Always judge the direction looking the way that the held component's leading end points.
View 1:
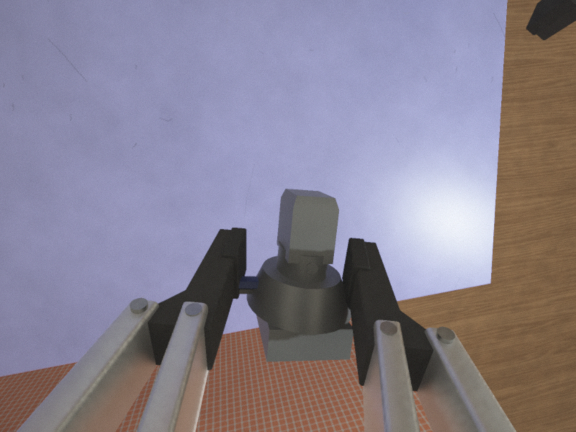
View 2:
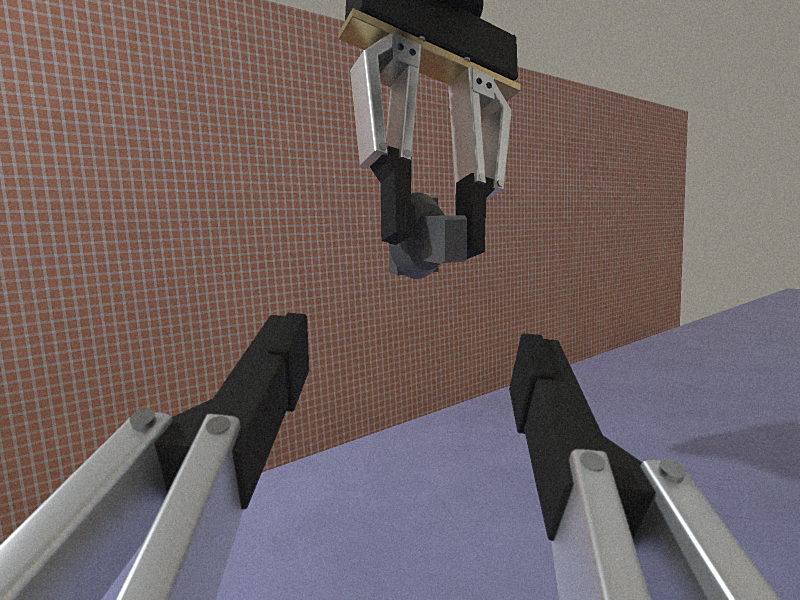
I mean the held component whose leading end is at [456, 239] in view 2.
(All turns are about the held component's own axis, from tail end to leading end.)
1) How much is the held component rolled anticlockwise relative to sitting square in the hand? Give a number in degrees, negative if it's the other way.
-13.6
